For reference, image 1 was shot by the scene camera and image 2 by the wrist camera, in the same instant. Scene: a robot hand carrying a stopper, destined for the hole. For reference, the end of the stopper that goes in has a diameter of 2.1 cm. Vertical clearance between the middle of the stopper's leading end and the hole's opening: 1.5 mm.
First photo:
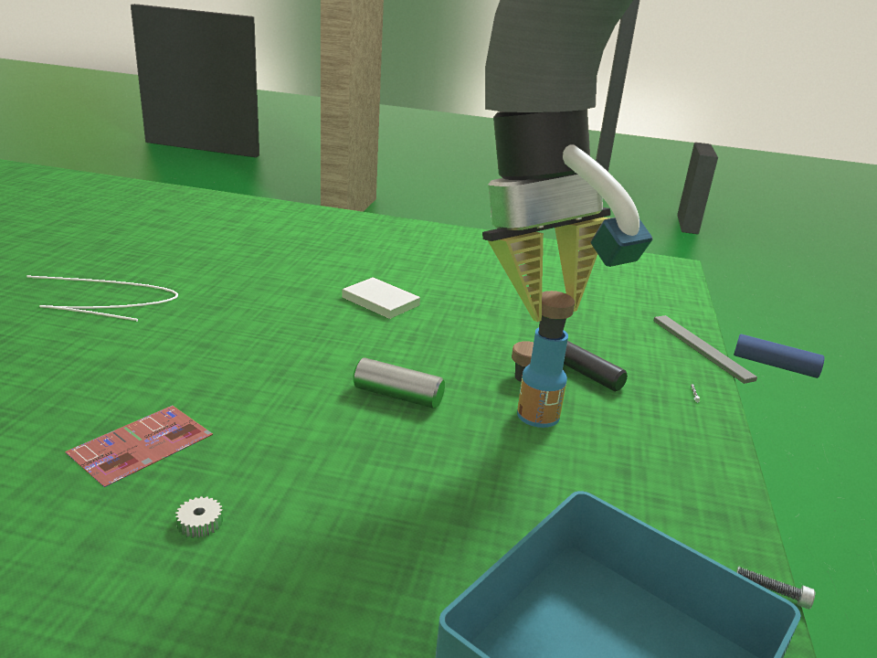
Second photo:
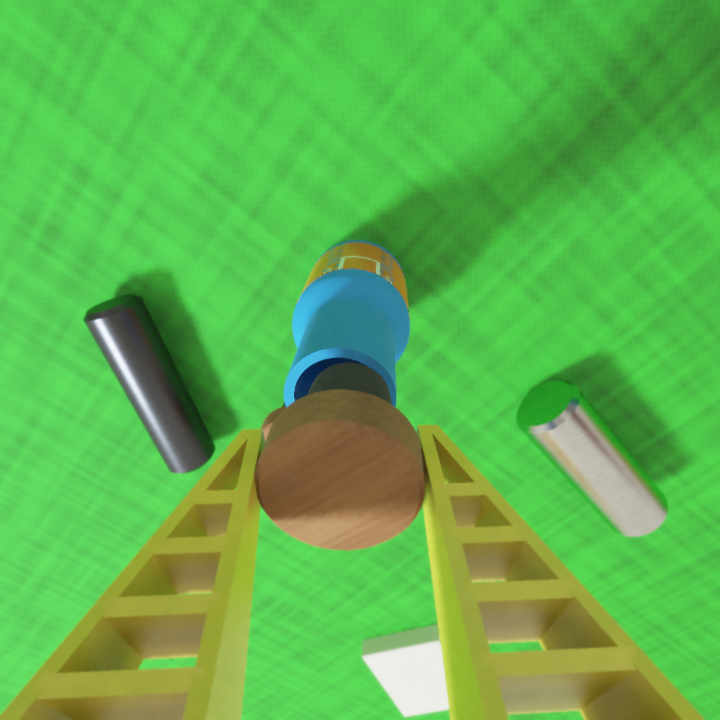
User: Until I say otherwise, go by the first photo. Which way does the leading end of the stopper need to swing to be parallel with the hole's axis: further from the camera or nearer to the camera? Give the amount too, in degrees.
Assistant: 0 degrees
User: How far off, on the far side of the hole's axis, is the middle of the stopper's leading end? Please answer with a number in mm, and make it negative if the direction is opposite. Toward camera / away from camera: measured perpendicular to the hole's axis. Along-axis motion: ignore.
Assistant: -2.5
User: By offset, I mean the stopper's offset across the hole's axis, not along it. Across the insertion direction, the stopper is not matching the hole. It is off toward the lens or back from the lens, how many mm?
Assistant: Toward the lens, 2.5 mm.
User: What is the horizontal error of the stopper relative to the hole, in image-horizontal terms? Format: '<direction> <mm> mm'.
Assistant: left 1.1 mm
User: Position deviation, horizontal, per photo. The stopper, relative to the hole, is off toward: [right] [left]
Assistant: Left
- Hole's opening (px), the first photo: [551, 333]
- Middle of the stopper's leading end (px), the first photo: [550, 333]
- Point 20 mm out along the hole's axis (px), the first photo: [555, 311]
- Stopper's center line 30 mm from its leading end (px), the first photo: [555, 298]
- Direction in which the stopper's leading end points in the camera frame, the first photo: [-0.07, 0.88, 0.46]
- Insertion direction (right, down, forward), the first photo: [-0.08, 0.89, 0.46]
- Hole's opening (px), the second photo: [340, 398]
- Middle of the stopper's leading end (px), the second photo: [350, 397]
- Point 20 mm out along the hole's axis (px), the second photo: [331, 454]
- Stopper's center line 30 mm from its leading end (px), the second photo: [339, 492]
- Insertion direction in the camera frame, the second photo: [0.05, -0.47, 0.88]
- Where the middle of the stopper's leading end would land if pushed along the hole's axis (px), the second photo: [350, 394]
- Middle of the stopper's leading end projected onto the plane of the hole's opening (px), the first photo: [550, 334]
